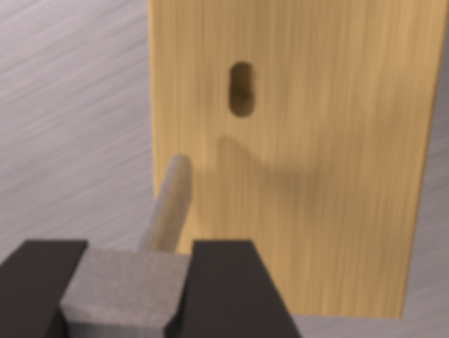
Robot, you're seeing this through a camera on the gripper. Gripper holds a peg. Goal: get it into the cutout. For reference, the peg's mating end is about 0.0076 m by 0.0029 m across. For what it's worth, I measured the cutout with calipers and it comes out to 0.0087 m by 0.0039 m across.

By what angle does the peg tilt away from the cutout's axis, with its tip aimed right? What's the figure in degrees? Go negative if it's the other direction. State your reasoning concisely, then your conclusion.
Tip at [181, 179]
30 mm back along its center line: [131, 325]
If it were straight, that would be at [148, 323]
The difference has a component of 17.2 px left
At about 10.26 px/mm, that's 17.2 / 10.26 = 1.7 mm
Its back end leans asin(1.7 / 30) = 3° that way, so its tip points right
Answer: 3
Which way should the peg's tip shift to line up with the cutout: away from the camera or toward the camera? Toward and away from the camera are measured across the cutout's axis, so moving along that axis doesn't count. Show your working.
Tip at [181, 179], cutout at [242, 90]
Gap along the axis ≈ 14.3 mm
Pushed straight in, it lands at [191, 134]
Its miss has a component of 52.5 px away from the camera
Scale that way ≈ 6.27 px/mm
Offset = 52.5 / 6.27 = 8.4 mm
Answer: Toward
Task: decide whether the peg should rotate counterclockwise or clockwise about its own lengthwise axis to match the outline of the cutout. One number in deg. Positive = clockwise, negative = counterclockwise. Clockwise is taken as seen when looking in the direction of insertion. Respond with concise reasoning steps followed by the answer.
Across its tip, its midline runs from [171, 178] to [192, 179]
Matched to the cutout, that would run from [171, 178] to [192, 180]
So it's rolled about 1° counterclockwise
Answer: 1
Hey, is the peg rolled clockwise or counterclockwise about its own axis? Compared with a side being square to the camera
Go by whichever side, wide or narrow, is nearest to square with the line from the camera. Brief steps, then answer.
Across its tip, its midline runs from [171, 178] to [192, 179]
Square to the camera, that would run from [171, 175] to [191, 182]
So it's rolled about 18° counterclockwise
Answer: Counterclockwise
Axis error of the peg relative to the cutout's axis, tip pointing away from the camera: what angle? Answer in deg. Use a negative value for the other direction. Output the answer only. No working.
-1
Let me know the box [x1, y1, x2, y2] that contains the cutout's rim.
[228, 61, 256, 117]
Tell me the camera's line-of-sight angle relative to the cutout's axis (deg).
21°
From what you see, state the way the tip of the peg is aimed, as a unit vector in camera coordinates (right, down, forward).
[0.09, -0.48, 0.87]
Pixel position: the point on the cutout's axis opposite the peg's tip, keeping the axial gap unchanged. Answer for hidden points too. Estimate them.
[238, 130]
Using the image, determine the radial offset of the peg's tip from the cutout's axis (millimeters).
10.4 mm
